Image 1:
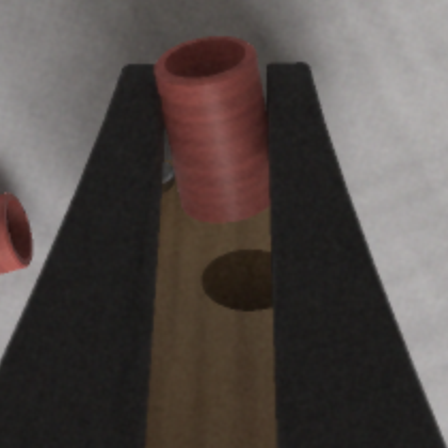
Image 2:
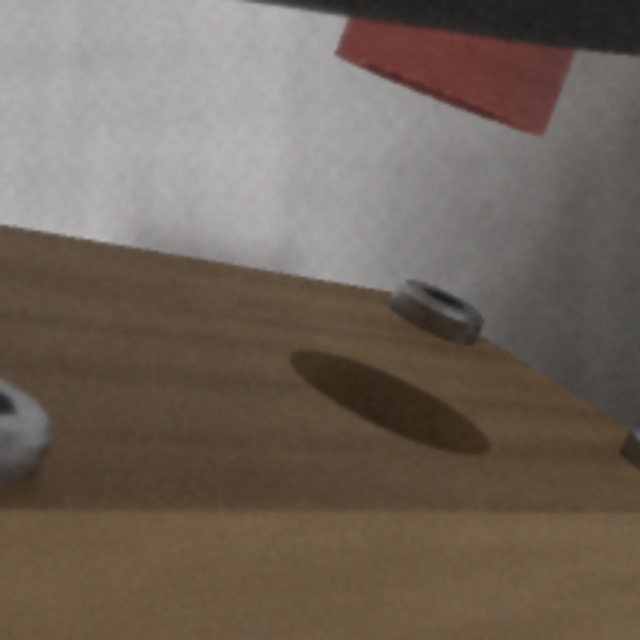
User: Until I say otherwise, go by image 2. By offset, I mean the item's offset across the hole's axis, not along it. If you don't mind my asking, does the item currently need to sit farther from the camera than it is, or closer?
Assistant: farther

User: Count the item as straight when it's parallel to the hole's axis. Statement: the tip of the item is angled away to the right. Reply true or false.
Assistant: true

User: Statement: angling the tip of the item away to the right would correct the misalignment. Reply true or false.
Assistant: false

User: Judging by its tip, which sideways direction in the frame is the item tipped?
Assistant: Right

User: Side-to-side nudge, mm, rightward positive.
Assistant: 5 mm

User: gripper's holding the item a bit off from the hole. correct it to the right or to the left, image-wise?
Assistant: to the right

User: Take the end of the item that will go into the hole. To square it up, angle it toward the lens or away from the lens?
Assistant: Away from the lens
